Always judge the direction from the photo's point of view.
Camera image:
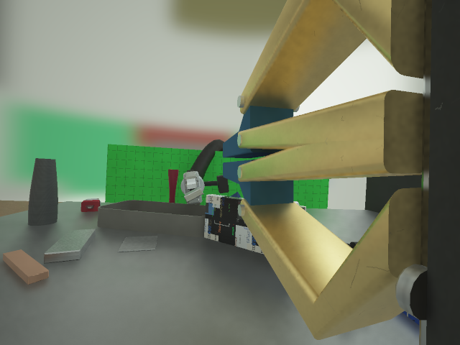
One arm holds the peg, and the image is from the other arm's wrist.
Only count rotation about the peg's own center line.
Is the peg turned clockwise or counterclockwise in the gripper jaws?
counterclockwise
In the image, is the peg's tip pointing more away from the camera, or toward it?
toward
